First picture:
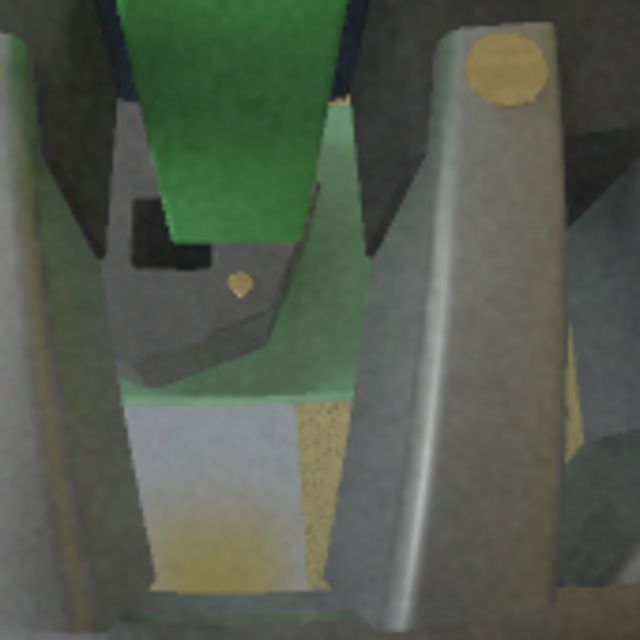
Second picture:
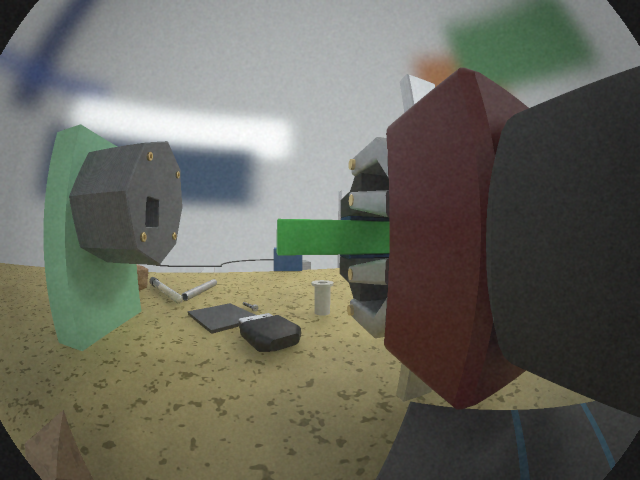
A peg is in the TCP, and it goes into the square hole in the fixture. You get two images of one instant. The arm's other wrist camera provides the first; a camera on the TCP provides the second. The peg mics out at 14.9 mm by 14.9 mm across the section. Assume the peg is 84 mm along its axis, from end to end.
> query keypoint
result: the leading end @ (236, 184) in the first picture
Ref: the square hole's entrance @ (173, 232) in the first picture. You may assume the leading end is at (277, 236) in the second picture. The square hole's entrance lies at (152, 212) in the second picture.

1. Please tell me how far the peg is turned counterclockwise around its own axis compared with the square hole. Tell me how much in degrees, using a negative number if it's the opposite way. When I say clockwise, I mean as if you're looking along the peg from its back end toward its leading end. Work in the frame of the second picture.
-0.7
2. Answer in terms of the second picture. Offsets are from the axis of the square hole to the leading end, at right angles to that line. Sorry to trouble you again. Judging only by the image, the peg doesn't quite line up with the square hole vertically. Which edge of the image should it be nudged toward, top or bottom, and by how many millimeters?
Top, 11 mm
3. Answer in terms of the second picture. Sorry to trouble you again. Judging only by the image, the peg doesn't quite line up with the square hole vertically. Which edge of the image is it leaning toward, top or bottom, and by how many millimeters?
Bottom, 11 mm
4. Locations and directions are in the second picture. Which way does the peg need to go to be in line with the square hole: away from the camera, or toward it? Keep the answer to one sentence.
It needs to go away from the camera.
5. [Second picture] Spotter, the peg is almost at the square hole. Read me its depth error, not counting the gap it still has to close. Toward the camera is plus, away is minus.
+15 mm
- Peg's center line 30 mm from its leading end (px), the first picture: (234, 66)
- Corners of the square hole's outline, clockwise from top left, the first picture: (134, 196), (212, 197), (213, 269), (132, 268)
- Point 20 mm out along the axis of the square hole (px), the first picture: (165, 200)
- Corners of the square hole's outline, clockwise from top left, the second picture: (147, 196), (159, 200), (158, 227), (145, 226)
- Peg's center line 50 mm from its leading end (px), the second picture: (382, 237)
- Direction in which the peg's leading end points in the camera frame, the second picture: [-0.97, 0.00, -0.23]
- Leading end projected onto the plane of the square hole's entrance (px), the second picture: (138, 235)
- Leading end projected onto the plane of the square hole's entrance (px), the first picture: (237, 303)
